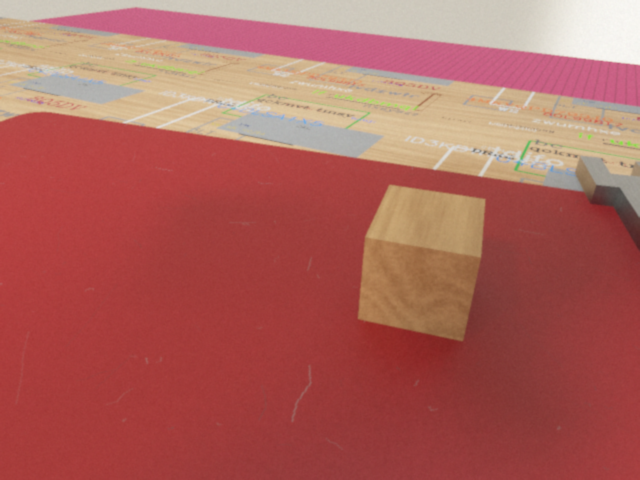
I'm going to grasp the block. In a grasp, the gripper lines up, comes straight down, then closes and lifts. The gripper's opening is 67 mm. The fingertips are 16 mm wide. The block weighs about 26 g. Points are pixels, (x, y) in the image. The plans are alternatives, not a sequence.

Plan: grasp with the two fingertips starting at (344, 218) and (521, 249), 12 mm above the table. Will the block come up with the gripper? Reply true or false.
true

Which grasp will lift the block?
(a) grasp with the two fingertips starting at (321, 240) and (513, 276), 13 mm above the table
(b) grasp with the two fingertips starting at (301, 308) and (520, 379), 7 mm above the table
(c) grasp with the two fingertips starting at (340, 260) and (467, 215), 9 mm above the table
(a)

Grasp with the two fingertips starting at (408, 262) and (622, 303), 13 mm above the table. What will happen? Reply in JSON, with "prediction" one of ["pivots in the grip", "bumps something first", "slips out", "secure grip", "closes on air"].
{"prediction": "bumps something first"}

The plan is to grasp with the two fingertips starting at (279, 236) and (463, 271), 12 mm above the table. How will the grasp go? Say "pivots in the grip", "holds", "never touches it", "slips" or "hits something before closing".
hits something before closing
